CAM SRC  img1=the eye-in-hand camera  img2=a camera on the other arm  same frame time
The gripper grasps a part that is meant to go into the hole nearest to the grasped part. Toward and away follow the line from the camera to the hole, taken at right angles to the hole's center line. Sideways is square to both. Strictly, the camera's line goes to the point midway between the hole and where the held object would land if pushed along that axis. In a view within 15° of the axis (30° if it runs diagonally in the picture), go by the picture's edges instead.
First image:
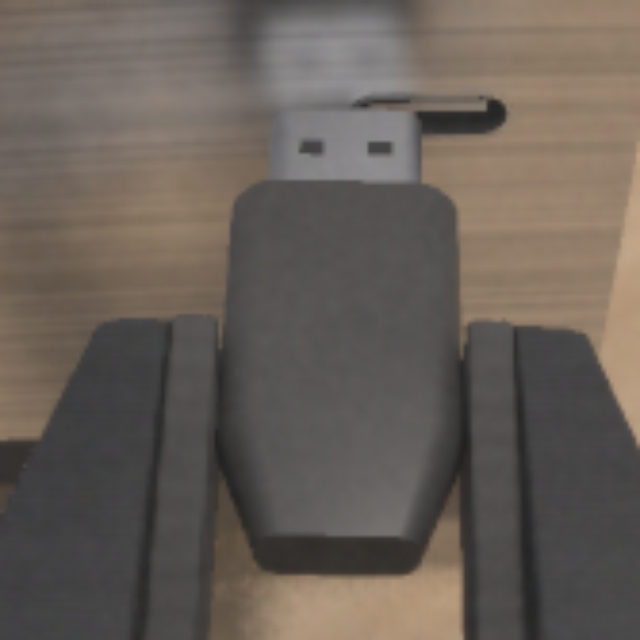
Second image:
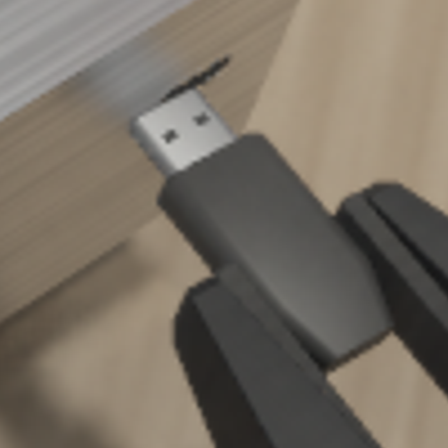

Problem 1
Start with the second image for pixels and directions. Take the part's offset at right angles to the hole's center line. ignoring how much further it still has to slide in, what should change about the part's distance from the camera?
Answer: make it farther

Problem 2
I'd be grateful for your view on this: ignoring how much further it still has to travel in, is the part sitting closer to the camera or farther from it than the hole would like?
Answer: closer

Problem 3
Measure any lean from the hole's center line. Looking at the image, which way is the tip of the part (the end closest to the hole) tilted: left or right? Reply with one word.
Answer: right

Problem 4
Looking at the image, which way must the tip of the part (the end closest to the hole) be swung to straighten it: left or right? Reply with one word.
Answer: left
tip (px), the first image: [346, 122]
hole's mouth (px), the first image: [430, 116]
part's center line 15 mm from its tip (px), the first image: [342, 328]
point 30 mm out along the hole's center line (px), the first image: [490, 565]
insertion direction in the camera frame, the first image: [-0.06, -0.81, 0.59]
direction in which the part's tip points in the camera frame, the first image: [0.02, -0.81, 0.58]
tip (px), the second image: [161, 108]
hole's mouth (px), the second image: [195, 81]
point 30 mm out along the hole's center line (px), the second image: [423, 318]
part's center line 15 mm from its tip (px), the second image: [261, 231]
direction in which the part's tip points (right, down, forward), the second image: [-0.52, -0.73, 0.45]
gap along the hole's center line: 0.5 mm
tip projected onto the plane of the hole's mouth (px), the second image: [158, 105]
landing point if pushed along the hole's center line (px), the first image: [346, 117]
